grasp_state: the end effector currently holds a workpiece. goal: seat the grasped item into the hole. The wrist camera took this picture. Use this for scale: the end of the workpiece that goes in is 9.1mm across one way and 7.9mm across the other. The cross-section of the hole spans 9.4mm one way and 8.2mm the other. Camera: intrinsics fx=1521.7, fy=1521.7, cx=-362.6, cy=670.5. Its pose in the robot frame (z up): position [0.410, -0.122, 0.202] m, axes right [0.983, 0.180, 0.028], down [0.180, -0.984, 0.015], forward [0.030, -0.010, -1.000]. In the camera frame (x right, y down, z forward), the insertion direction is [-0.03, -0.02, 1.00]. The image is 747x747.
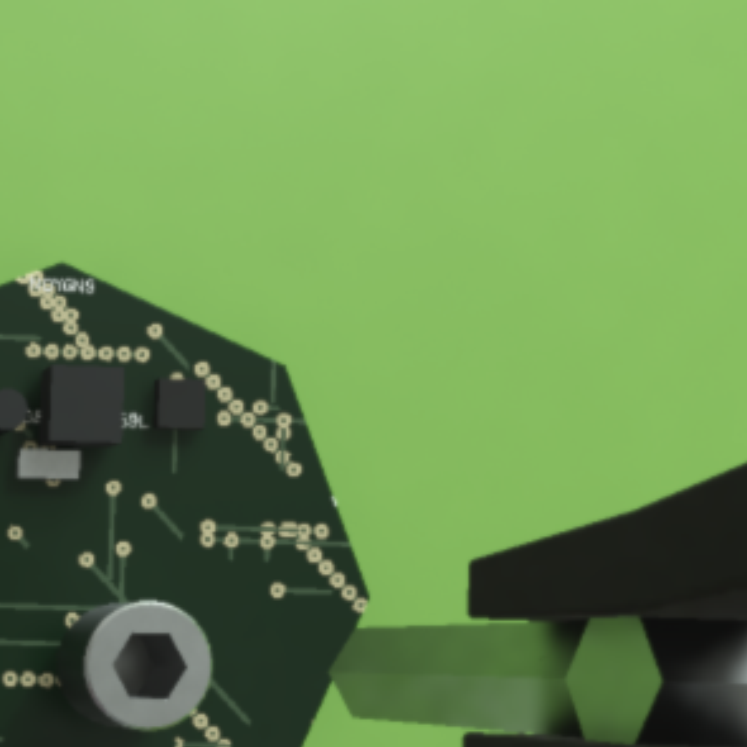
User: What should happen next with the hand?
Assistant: It's lined up and straight, so push it straight in.

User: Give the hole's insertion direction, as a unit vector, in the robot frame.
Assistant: [0.00, 0.00, -1.00]

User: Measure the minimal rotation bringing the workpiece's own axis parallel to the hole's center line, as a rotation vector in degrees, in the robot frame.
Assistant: [0, 0, 0]

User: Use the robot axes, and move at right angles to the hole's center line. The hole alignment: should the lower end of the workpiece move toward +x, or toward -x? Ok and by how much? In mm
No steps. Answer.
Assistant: 0 mm

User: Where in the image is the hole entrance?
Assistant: (149, 666)

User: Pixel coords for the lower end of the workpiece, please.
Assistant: (376, 673)

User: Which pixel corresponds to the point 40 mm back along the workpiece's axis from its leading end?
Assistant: (710, 682)

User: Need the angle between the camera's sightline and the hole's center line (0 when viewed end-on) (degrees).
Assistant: 20°

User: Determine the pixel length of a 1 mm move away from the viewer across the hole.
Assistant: 8.0

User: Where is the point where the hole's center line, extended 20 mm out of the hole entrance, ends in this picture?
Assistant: (215, 668)

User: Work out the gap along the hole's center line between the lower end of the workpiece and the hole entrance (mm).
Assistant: 55 mm

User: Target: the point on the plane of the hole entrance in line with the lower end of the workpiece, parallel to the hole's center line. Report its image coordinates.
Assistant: (149, 666)

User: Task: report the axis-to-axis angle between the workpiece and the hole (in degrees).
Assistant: 0°
